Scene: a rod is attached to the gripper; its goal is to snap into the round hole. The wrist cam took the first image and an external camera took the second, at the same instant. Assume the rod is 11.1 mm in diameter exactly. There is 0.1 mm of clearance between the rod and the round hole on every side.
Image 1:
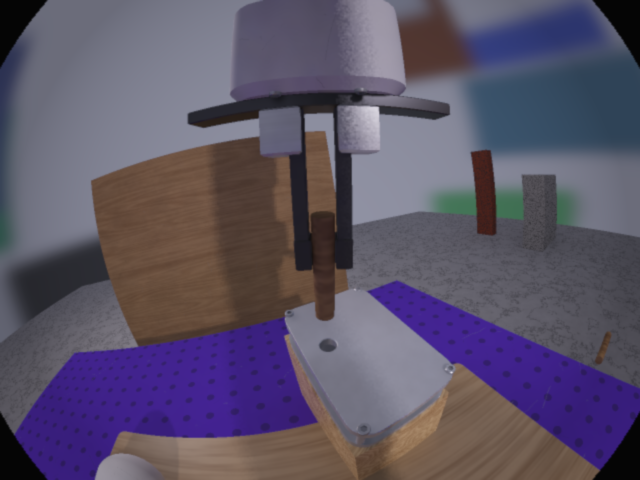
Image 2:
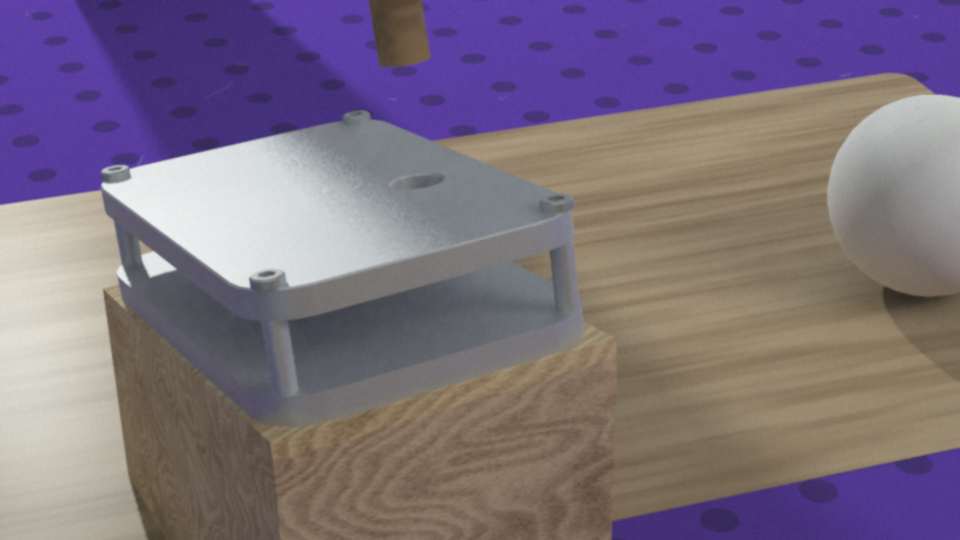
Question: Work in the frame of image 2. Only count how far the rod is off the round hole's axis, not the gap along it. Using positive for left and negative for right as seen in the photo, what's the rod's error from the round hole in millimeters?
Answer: -1 mm
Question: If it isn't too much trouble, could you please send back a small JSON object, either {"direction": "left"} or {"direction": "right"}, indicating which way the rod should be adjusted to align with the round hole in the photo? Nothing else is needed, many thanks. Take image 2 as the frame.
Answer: {"direction": "left"}
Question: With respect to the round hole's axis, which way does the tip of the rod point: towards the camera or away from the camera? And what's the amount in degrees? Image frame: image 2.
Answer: towards, 1°
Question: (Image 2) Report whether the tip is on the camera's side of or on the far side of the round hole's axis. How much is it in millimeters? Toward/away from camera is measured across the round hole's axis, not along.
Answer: camera's side, 1 mm
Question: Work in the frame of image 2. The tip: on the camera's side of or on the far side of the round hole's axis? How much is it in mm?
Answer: camera's side, 1 mm
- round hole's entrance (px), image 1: (328,344)
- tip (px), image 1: (325,314)
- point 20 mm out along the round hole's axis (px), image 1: (326,323)
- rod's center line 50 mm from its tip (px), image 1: (323,234)
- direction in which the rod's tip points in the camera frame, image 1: [0.03, 0.91, 0.41]
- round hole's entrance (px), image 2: (416,181)
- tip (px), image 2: (404,60)
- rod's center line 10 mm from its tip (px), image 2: (397,14)
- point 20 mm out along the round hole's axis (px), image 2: (405,91)
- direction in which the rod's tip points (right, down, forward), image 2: [0.15, 0.94, 0.31]
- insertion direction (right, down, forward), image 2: [0.11, 0.94, 0.32]
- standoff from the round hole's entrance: 27 mm
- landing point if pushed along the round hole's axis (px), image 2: (420,181)
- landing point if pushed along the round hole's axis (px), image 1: (326,344)
